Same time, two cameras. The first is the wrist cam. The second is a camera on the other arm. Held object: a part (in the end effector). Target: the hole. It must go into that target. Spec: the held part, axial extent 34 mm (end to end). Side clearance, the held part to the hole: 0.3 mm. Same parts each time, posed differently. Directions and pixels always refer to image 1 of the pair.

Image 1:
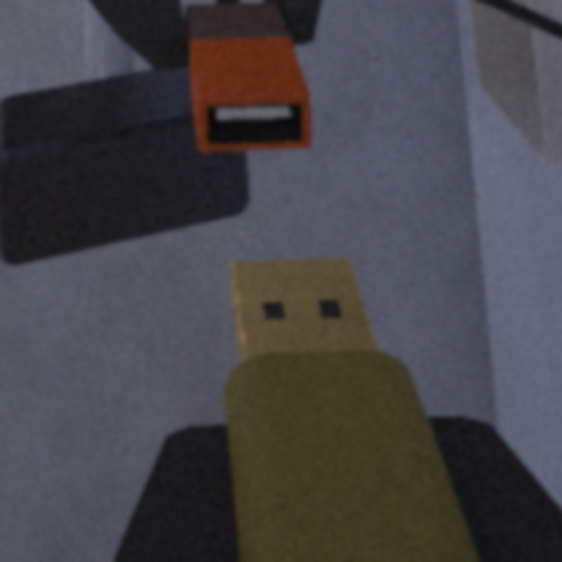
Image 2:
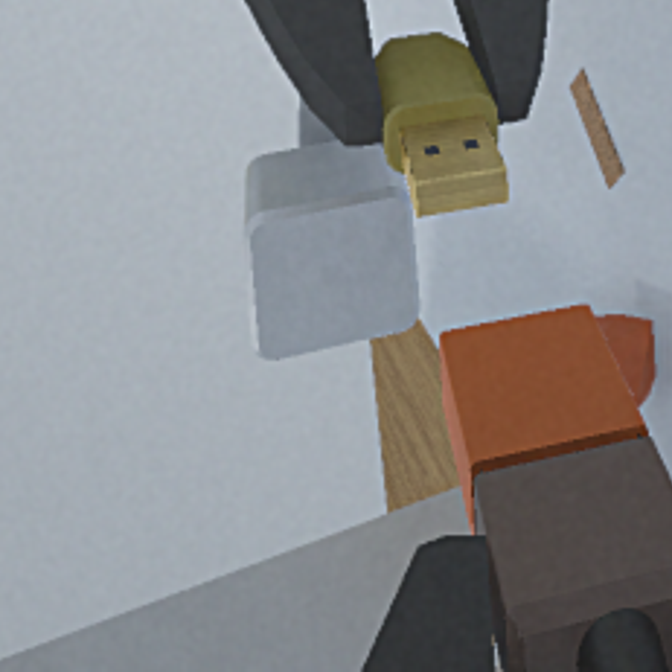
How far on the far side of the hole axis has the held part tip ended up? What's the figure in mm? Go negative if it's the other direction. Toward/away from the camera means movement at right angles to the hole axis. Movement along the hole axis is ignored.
0.0
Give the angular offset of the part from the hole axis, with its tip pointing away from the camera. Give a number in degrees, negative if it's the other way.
0
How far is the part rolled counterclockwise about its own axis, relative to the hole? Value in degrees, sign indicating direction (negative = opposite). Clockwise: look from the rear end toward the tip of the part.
0
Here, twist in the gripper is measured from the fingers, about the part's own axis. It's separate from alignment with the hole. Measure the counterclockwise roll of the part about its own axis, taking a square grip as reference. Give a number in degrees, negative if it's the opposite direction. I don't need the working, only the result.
0
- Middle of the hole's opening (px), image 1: (254, 123)
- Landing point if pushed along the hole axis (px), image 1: (254, 123)

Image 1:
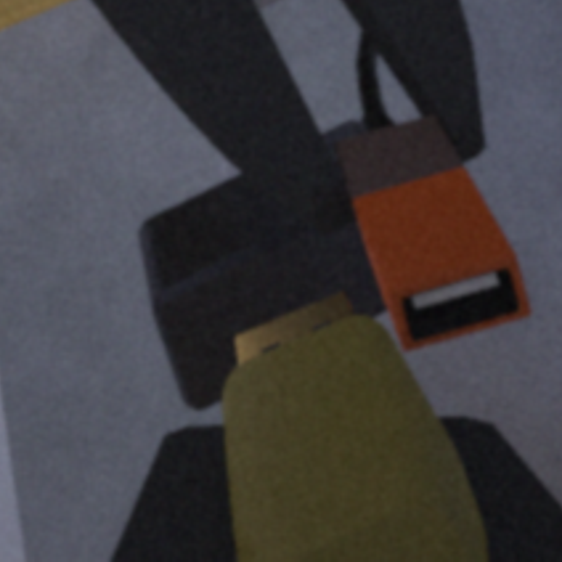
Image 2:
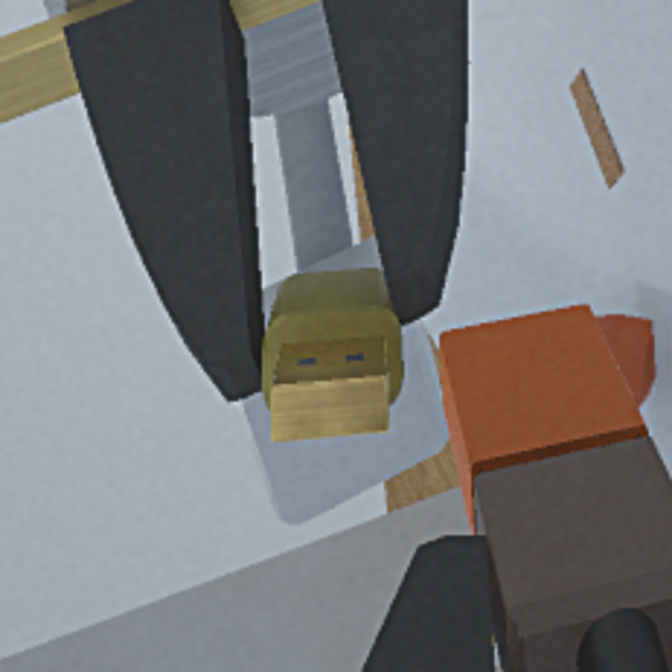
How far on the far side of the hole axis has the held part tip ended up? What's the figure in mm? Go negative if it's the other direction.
-9.5
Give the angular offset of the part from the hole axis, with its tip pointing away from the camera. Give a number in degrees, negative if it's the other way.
24
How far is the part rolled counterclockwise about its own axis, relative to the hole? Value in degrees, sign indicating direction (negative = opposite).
3
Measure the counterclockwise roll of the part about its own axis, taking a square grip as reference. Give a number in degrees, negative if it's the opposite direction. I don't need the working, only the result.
17
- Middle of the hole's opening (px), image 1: (460, 304)
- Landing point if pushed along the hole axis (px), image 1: (283, 276)
